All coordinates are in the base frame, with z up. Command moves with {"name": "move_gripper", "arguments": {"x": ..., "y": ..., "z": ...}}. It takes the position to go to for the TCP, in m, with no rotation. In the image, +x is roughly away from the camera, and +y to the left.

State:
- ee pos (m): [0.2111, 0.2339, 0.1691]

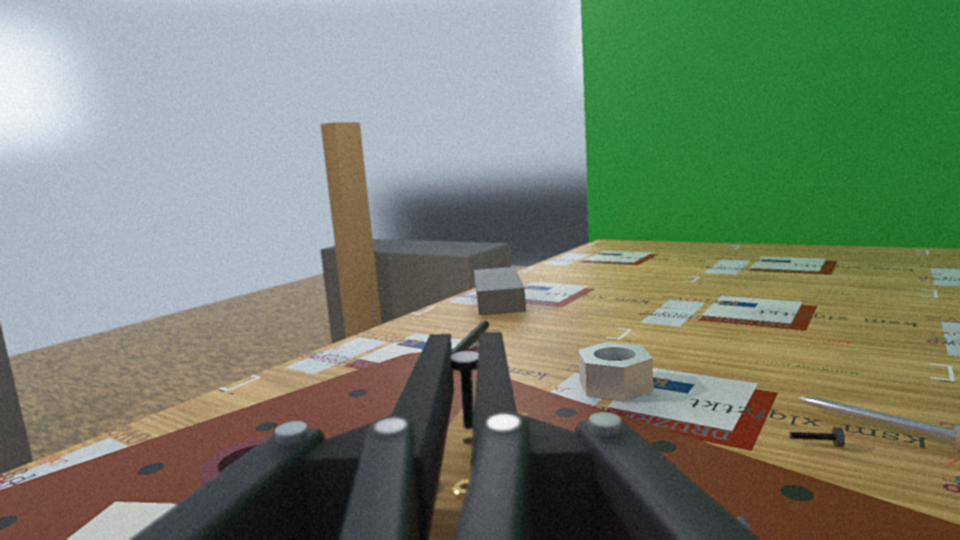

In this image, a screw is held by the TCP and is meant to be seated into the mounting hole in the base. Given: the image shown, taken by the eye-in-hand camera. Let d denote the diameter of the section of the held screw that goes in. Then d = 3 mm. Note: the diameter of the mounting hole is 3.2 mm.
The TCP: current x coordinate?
0.2111
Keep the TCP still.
{"name": "move_gripper", "arguments": {"x": 0.2111, "y": 0.2339, "z": 0.1691}}
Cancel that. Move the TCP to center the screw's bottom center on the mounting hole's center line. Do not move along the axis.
{"name": "move_gripper", "arguments": {"x": 0.2097, "y": 0.2339, "z": 0.1691}}
